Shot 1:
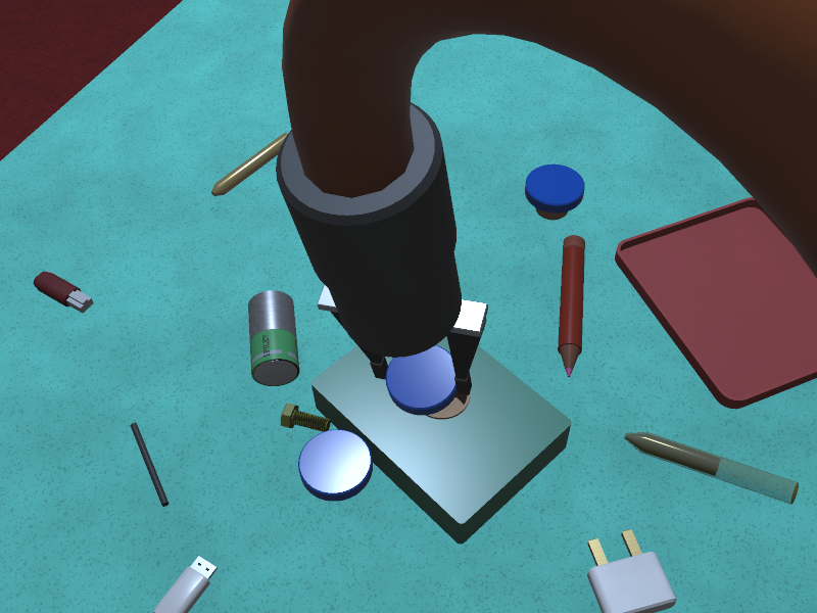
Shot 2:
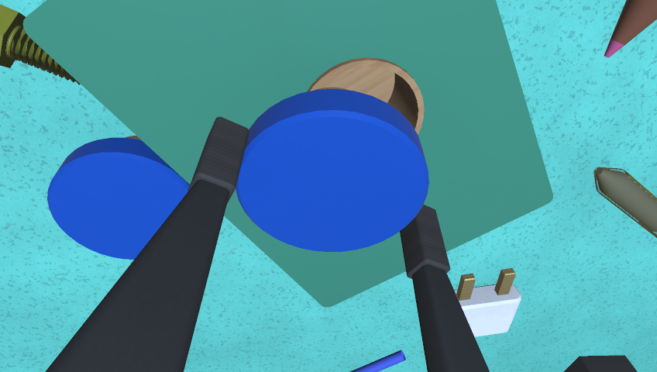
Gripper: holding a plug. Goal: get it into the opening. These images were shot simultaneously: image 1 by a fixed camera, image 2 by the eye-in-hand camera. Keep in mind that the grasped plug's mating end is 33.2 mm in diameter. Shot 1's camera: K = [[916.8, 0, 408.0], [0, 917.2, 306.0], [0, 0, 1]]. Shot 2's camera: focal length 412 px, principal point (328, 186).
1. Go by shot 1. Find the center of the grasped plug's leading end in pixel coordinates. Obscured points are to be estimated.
(427, 394)
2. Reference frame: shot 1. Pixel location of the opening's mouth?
(441, 393)
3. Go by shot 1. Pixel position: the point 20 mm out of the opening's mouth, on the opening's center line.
(441, 376)
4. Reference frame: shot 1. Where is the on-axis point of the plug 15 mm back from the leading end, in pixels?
(424, 384)
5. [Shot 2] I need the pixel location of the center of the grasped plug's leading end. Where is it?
(331, 127)
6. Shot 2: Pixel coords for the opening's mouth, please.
(362, 122)
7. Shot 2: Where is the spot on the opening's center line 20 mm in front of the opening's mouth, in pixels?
(377, 159)
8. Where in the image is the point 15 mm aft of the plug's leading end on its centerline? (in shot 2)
(331, 161)
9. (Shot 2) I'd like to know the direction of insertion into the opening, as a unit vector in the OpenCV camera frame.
[-0.13, -0.61, 0.78]
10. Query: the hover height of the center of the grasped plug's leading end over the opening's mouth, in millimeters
2.4 mm
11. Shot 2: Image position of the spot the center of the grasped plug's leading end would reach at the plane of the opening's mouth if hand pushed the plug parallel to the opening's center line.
(330, 123)
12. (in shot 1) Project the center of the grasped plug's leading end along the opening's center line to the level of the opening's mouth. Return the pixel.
(427, 396)
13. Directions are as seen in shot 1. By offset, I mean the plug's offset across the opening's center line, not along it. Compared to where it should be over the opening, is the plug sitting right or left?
left
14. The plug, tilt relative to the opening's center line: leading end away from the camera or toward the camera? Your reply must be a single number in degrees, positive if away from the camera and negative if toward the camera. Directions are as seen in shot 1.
7
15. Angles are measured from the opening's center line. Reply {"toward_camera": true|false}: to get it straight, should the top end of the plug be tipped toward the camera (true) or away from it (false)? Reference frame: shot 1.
{"toward_camera": false}
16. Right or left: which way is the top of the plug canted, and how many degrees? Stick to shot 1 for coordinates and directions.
Left, 6 degrees
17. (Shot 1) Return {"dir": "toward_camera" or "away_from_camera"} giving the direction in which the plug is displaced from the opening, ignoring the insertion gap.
{"dir": "toward_camera"}
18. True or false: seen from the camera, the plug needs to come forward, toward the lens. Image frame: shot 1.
False
